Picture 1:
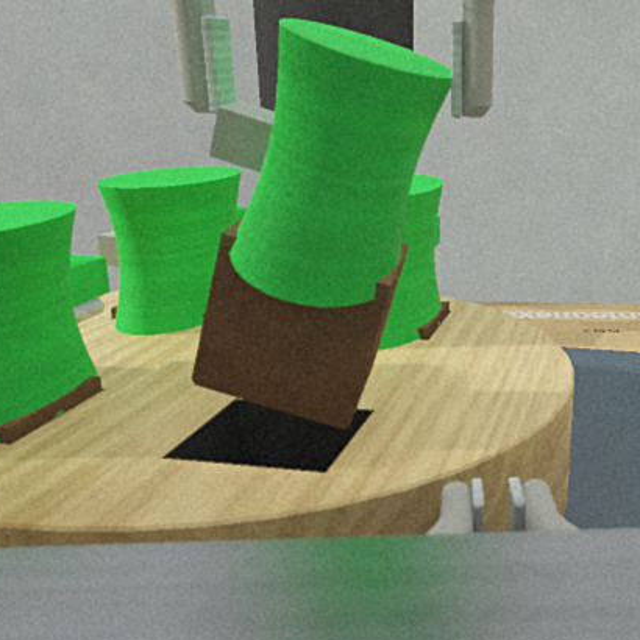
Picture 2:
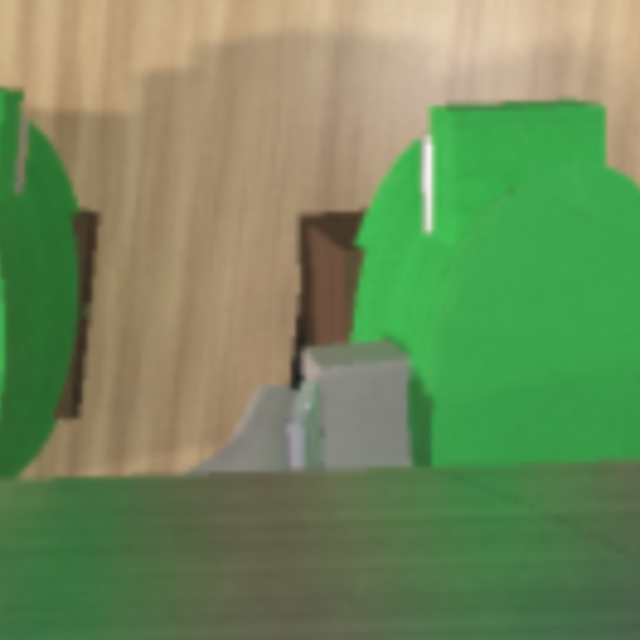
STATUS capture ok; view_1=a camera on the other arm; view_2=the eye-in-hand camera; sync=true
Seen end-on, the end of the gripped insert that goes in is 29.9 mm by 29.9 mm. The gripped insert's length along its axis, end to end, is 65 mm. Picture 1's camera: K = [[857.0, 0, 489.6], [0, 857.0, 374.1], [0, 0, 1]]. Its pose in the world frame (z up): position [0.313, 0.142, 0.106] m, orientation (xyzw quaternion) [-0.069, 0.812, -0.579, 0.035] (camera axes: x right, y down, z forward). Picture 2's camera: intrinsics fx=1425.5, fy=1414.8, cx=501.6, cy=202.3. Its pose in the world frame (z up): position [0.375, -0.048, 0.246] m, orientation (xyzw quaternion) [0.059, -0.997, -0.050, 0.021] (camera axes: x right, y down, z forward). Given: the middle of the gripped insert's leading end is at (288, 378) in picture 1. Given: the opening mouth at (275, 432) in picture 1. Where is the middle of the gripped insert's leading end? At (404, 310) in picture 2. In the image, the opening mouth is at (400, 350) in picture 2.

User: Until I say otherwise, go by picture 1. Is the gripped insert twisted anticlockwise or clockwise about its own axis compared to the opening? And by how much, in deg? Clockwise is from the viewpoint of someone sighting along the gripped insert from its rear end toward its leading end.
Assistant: 8° anticlockwise
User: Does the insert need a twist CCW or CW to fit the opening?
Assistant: It needs an 8° twist CW.
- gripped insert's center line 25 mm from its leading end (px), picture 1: (318, 263)
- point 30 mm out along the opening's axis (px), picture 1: (266, 282)
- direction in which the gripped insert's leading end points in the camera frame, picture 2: [-0.32, -0.14, 0.94]
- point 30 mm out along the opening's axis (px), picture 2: (391, 399)
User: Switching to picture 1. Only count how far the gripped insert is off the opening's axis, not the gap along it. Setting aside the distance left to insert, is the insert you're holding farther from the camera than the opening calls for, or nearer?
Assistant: Farther
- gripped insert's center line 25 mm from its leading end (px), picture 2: (457, 353)
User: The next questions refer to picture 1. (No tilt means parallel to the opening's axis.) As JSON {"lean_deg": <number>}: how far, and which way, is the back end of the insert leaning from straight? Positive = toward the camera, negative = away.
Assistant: {"lean_deg": 7}
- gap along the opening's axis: 8.5 mm
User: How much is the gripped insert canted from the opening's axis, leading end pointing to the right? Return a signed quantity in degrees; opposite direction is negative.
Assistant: -15
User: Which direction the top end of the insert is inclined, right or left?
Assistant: It is inclined to the right.
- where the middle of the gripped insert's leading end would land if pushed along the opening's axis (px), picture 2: (406, 300)
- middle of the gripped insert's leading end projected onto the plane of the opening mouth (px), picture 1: (290, 417)
